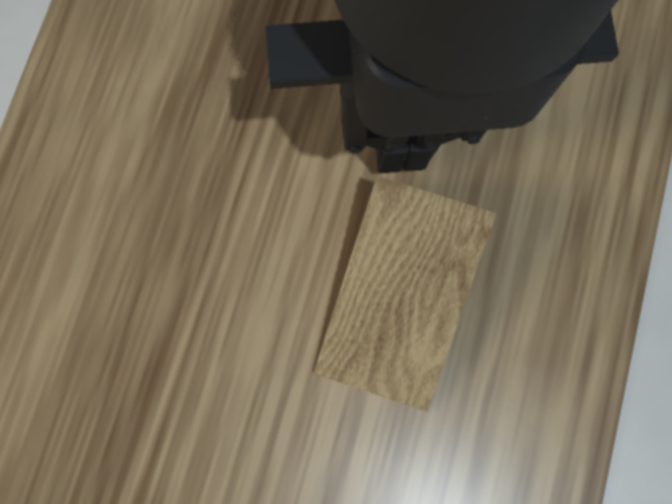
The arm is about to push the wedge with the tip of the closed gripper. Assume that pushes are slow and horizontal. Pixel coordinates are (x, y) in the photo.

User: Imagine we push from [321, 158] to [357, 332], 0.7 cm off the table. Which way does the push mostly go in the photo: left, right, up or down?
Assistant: down

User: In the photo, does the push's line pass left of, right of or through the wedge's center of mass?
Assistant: Left of it

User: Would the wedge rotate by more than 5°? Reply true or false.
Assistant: true
